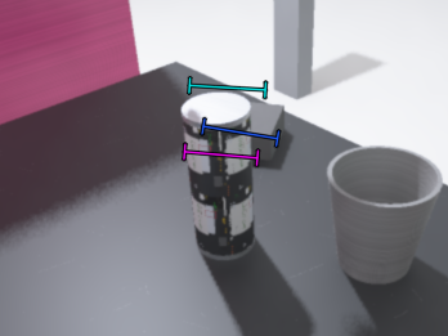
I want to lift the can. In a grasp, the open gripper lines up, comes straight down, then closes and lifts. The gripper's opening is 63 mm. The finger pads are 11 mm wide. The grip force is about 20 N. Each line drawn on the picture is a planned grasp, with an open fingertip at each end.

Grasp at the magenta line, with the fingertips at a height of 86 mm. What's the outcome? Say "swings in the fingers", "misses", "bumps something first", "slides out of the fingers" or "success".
success
